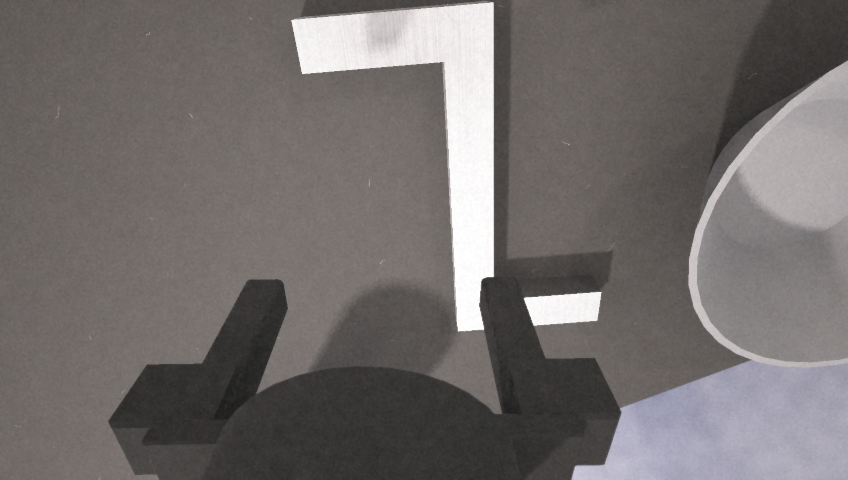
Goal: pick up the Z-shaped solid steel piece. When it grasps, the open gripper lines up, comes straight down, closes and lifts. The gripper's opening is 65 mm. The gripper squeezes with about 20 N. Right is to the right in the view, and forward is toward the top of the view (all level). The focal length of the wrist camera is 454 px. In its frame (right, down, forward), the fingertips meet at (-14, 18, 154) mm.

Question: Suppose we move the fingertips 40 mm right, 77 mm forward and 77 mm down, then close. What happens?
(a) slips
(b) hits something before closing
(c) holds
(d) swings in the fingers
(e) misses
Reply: b

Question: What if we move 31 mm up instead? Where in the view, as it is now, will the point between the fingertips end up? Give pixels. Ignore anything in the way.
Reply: (378, 358)

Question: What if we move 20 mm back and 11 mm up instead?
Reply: (384, 358)

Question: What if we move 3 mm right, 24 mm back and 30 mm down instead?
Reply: (396, 295)

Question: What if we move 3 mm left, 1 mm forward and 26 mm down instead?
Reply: (378, 249)

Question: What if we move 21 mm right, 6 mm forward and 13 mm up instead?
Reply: (449, 299)

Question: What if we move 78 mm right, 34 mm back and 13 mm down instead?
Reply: (581, 337)

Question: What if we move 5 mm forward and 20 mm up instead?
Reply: (379, 318)

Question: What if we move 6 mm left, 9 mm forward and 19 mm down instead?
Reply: (368, 240)
